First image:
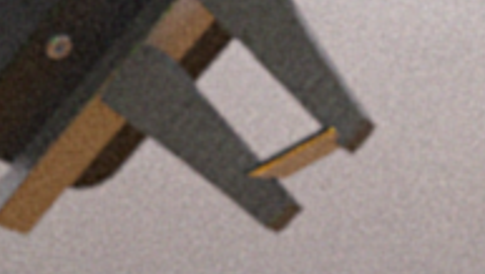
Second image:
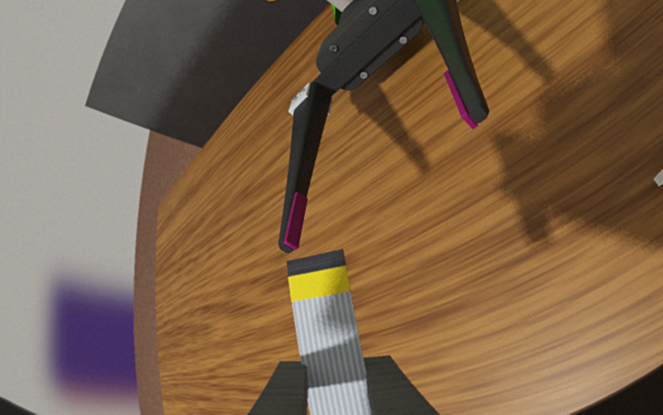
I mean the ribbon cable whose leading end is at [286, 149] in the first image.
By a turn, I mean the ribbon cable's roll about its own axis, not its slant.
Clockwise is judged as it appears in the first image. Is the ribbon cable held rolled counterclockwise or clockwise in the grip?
Clockwise

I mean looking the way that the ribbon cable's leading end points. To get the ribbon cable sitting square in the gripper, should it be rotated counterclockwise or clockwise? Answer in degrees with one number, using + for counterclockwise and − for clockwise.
-18

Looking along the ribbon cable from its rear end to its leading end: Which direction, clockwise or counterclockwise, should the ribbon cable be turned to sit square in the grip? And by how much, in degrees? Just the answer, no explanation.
Clockwise, 18 deg
